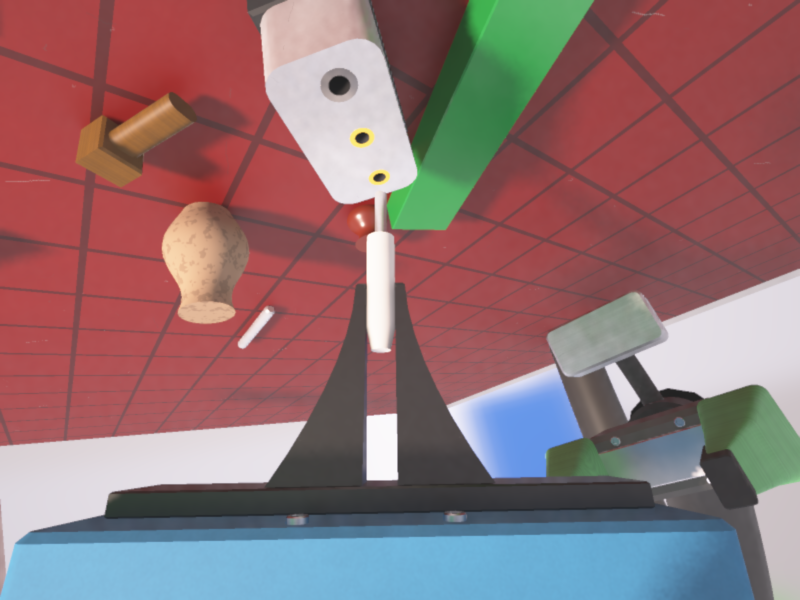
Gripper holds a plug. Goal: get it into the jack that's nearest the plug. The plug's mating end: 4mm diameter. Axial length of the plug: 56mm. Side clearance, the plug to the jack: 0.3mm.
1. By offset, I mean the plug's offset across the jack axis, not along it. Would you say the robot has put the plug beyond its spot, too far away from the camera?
Yes
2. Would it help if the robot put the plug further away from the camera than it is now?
No
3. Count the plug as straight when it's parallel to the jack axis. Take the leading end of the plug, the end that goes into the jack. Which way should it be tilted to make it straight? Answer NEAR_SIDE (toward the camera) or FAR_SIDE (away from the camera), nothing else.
FAR_SIDE
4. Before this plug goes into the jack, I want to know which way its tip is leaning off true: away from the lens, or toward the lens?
Toward the lens
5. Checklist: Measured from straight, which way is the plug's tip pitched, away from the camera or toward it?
The tip is pitched 3° toward the camera.
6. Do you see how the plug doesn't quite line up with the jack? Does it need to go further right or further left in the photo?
It needs to go further right.
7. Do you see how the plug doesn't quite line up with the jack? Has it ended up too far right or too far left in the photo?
It's ended up too far left.
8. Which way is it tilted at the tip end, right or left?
right
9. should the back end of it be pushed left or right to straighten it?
right
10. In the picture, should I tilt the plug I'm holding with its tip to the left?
Yes
